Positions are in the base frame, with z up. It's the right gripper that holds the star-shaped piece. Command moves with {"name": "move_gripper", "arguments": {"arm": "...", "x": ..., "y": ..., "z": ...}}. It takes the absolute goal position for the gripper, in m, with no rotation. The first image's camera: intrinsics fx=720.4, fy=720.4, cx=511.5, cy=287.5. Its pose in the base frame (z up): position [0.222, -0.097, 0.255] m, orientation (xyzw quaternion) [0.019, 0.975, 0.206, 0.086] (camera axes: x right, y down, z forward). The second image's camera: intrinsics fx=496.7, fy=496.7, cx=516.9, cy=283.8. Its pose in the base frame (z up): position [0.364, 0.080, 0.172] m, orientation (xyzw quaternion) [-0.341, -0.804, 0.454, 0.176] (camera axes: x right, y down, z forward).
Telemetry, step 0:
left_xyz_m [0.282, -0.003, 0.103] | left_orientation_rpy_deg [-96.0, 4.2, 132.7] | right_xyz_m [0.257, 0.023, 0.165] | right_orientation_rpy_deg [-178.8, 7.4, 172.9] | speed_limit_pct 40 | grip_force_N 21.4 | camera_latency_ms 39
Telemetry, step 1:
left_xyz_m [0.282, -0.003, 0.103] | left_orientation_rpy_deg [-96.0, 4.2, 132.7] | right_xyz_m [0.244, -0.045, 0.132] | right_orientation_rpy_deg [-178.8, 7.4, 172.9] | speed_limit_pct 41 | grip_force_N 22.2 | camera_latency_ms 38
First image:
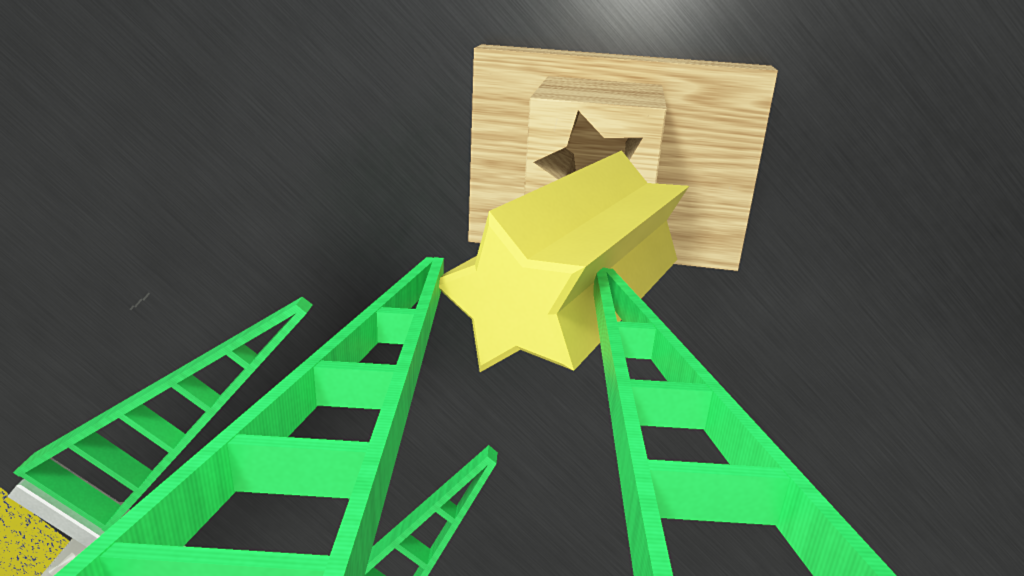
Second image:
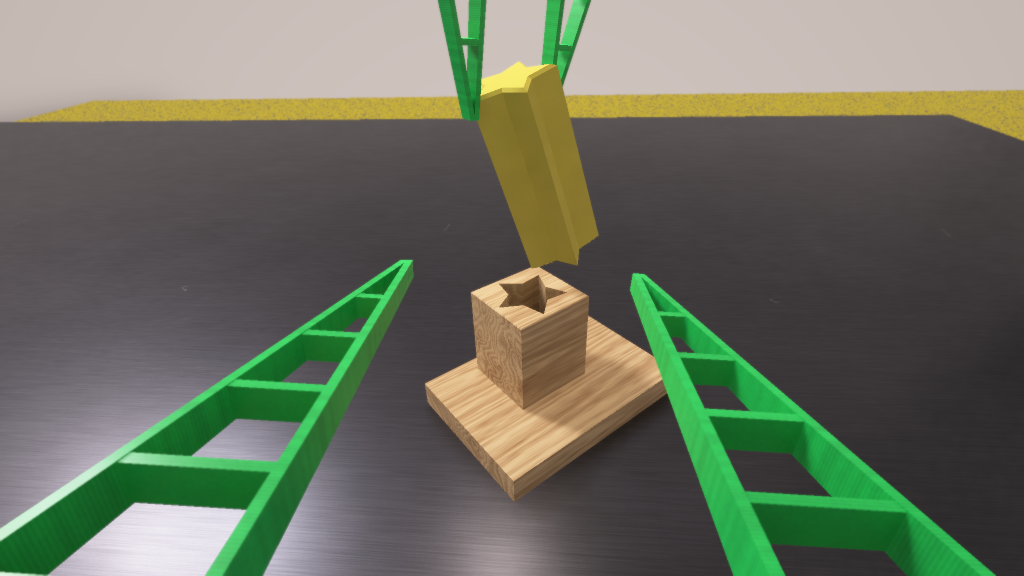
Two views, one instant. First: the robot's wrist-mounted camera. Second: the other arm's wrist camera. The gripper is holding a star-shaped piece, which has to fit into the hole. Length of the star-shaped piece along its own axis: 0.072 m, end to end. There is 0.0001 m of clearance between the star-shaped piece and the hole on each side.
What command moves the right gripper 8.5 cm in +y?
{"name": "move_gripper", "arguments": {"arm": "right", "x": 0.244, "y": 0.040, "z": 0.132}}
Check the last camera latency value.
38 ms
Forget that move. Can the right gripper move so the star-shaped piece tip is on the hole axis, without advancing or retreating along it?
{"name": "move_gripper", "arguments": {"arm": "right", "x": 0.256, "y": -0.052, "z": 0.132}}
